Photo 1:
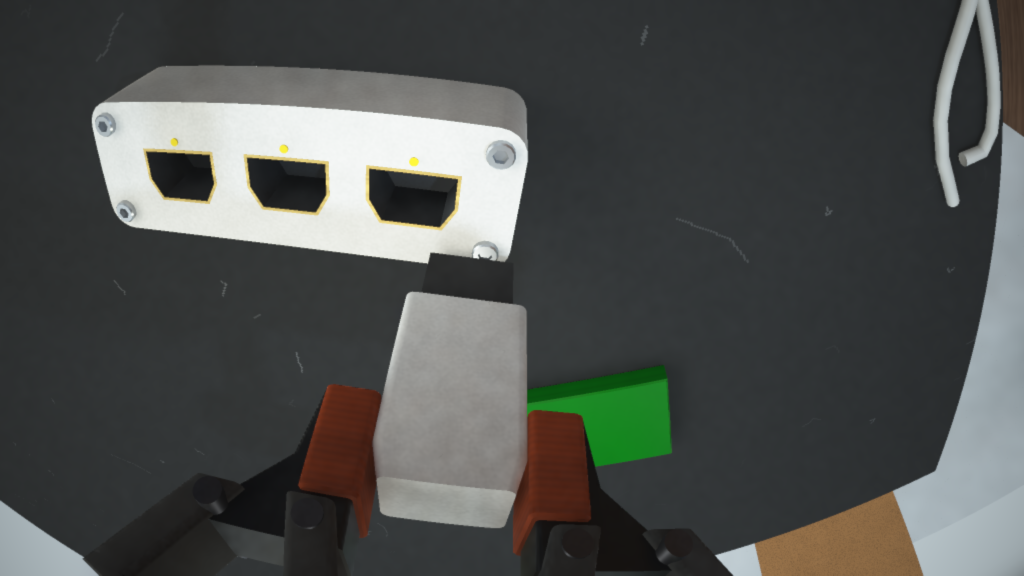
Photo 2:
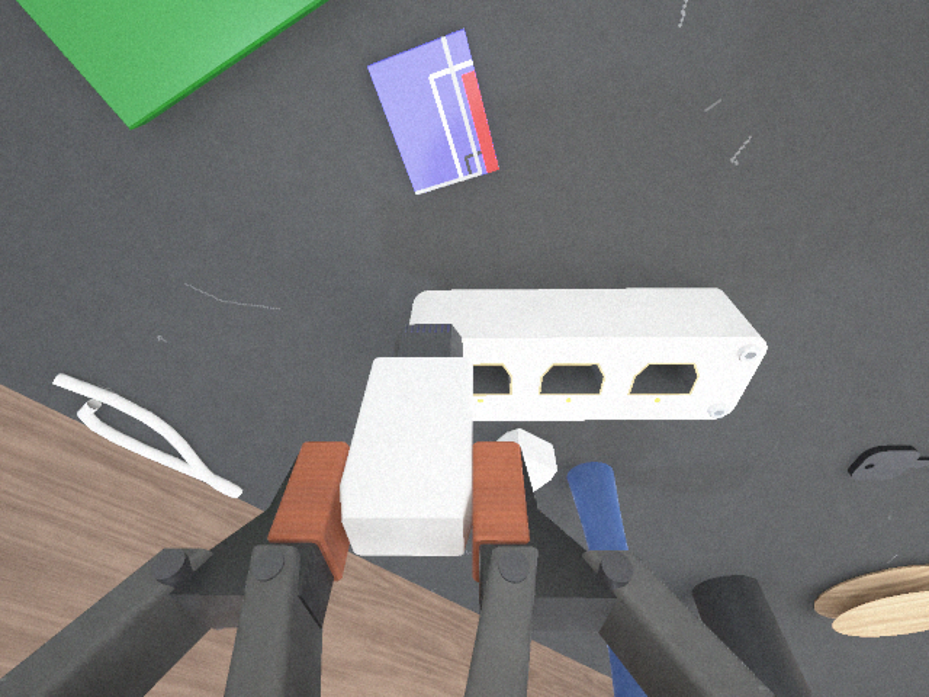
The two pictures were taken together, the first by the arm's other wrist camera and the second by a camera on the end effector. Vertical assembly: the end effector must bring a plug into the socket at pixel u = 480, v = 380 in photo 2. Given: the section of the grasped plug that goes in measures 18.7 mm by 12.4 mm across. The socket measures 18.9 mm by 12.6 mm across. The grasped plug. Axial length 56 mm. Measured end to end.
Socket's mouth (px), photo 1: (411, 199)
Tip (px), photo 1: (469, 278)
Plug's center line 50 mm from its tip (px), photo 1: (447, 470)
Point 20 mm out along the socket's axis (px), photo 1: (393, 254)
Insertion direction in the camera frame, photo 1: [0.01, -0.64, 0.77]
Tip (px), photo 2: (429, 341)
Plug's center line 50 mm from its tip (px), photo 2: (409, 504)
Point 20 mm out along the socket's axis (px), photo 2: (481, 430)
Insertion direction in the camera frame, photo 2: [0.01, -0.64, 0.77]
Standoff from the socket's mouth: 2.4 mm
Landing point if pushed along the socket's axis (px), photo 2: (430, 336)
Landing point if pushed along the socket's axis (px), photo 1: (469, 272)

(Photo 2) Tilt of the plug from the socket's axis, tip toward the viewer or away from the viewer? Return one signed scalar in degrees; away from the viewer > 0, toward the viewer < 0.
0

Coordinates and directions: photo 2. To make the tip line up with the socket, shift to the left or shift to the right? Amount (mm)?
Right, 15.6 mm

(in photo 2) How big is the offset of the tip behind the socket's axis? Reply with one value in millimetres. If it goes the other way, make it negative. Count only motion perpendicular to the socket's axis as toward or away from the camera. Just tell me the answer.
-16.7

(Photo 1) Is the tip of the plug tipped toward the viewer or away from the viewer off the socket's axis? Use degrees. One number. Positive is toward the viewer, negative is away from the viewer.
0
